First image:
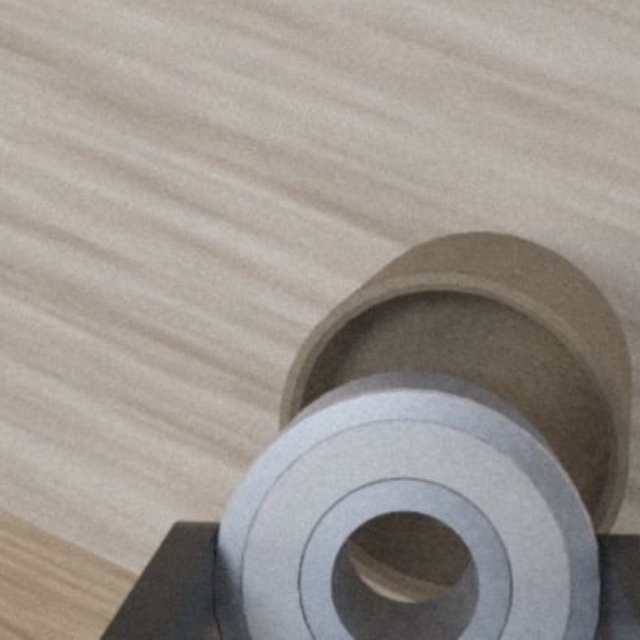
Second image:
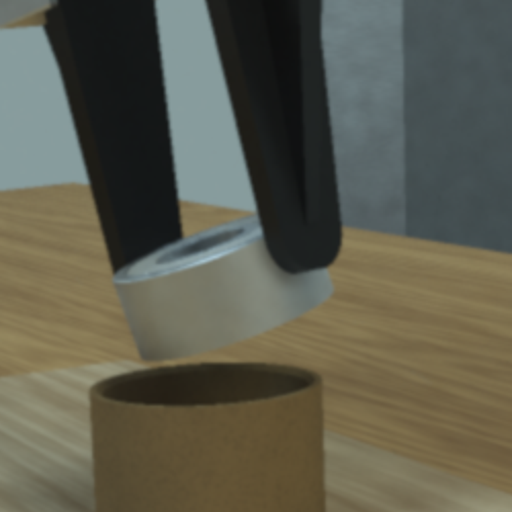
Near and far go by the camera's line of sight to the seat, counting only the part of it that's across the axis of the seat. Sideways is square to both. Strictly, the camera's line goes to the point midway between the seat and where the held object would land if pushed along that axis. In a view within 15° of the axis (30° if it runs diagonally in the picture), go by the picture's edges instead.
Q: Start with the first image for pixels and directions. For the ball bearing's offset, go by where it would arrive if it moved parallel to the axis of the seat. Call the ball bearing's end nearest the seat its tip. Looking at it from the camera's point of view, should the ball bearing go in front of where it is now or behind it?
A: front

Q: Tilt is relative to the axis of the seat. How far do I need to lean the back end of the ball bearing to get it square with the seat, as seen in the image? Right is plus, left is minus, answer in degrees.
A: -5°

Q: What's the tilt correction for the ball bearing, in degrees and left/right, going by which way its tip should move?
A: 5° right

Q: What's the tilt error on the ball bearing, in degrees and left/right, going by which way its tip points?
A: 5° left

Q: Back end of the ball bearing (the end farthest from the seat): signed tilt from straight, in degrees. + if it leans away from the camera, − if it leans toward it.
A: -16°

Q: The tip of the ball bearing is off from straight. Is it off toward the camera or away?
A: away
